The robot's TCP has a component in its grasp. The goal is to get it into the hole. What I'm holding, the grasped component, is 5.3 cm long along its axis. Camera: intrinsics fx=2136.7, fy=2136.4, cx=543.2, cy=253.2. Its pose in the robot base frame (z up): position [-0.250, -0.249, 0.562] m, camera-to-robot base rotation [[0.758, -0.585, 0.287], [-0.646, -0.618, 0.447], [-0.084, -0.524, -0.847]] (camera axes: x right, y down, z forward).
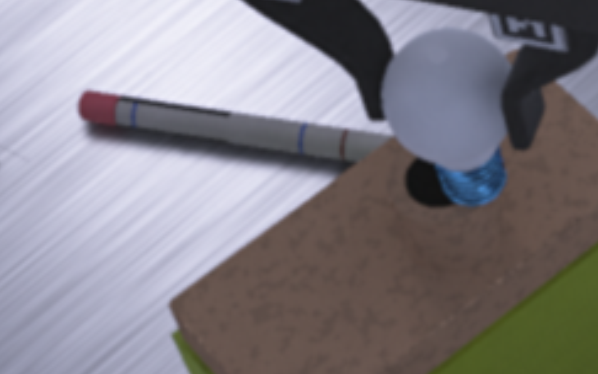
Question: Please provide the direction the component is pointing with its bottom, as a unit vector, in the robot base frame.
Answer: [0.04, -0.03, -1.00]
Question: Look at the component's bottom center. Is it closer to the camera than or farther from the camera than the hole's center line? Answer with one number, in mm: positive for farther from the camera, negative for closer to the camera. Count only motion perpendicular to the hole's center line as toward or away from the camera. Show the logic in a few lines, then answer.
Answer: Bottom at [474, 180], hole at [440, 177]
Gap along the axis ≈ 1.5 mm
Pushed straight in, it lands at [475, 183]
Its miss has a component of 12.8 px closer to the camera
Scale that way ≈ 3.22 px/mm
Offset = 12.8 / 3.22 = 4.0 mm
So: -4.0
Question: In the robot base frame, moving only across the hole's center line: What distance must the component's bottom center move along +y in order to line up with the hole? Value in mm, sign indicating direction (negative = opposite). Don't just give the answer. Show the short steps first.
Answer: Move right ≈ -8.6 mm, along [0.87, -0.49, 0.00]
Move farther from the camera ≈ 4.0 mm, along [0.49, 0.87, 0.00]
y: -8.6 × -0.49 + 4.0 × 0.87 = 7.7 mm
So: 7.7
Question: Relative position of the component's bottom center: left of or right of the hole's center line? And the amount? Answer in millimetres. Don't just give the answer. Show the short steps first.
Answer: Bottom at [474, 180], hole at [440, 177]
Gap along the axis ≈ 1.5 mm
Pushed straight in, it lands at [475, 183]
Its miss has a component of 33.6 px right
Scale that way ≈ 3.9 px/mm
Offset = 33.6 / 3.9 = 8.6 mm
So: Right, 8.6 mm
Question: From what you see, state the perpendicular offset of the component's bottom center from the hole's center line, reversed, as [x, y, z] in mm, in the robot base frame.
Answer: [-5.6, 7.7, 0.0]
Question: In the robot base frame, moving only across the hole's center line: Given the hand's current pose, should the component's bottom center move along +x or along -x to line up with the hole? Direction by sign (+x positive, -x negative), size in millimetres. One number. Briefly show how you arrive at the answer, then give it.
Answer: Move right ≈ -8.6 mm, along [0.87, -0.49, 0.00]
Move farther from the camera ≈ 4.0 mm, along [0.49, 0.87, 0.00]
x: -8.6 × 0.87 + 4.0 × 0.49 = -5.5 mm
So: -5.5
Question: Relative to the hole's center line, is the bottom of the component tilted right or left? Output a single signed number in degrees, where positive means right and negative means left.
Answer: 3
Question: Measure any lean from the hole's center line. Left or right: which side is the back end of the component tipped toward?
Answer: Left
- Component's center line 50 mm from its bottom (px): [440, 63]
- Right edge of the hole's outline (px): [475, 170]
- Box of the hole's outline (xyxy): [404, 148, 475, 208]
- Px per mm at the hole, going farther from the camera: 3.2
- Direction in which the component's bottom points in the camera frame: [0.13, 0.52, 0.84]
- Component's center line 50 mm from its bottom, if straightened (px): [451, 62]
